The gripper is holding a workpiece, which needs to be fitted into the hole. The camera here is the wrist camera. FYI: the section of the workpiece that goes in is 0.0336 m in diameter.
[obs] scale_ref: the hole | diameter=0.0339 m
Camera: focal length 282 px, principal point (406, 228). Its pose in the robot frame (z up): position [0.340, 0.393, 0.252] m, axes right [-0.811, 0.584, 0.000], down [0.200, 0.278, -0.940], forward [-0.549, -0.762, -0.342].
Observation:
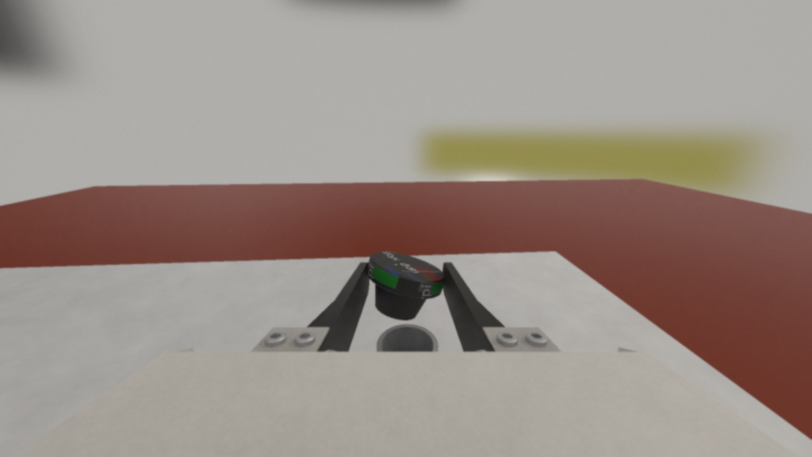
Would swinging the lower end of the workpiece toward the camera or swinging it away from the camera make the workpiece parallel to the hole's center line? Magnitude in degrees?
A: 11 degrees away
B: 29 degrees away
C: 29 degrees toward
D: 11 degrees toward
A
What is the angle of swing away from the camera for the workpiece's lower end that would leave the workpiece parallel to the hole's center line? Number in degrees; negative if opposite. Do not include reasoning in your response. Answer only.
11
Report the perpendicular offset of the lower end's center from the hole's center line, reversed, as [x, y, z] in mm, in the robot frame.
[-5.8, 4.2, 0.0]
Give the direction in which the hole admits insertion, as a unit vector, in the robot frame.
[0.00, 0.00, -1.00]
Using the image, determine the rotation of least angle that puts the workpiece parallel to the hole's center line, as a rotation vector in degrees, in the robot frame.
[0, 19, 0]
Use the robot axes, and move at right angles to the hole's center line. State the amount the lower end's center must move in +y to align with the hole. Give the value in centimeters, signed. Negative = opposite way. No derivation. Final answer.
0.42
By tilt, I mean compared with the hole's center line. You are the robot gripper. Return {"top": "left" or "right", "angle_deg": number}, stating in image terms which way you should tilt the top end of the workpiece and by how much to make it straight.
{"top": "left", "angle_deg": 15}
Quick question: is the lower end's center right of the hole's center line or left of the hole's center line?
left
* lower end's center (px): (395, 308)
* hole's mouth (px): (407, 344)
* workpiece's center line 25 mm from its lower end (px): (406, 271)
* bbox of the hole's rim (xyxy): [381, 326, 433, 365]
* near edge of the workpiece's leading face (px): (396, 319)
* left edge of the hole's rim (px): (381, 344)
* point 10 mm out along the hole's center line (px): (407, 331)
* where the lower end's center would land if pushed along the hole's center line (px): (396, 344)
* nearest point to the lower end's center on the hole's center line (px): (407, 309)
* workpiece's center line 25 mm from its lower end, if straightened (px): (395, 273)
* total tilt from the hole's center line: 19 degrees
